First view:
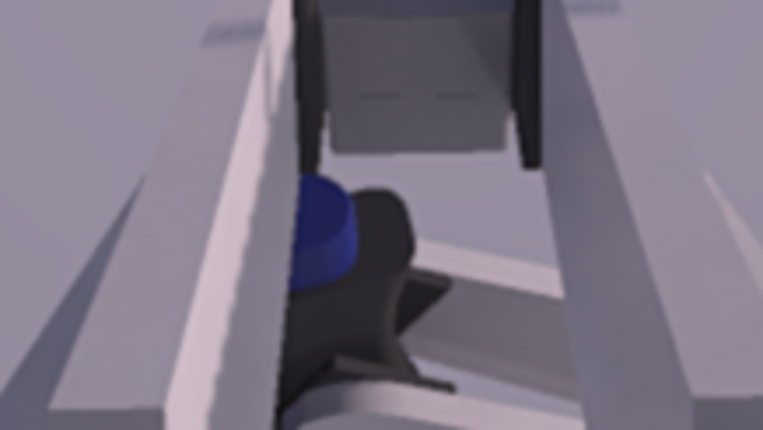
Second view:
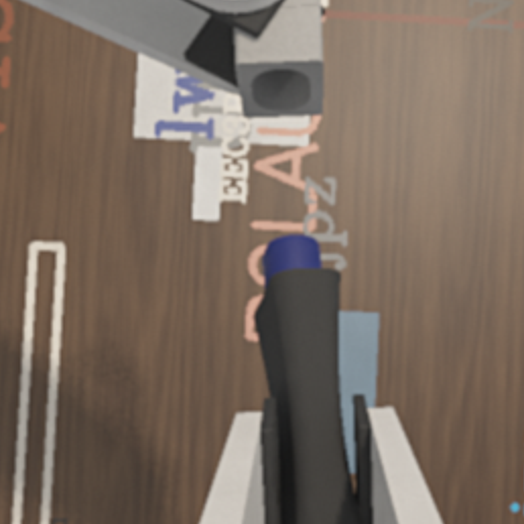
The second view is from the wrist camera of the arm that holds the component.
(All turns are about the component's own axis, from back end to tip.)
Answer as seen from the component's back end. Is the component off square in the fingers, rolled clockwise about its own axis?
Yes
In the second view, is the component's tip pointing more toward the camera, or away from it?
Away
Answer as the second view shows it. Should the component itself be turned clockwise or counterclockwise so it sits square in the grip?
Counterclockwise
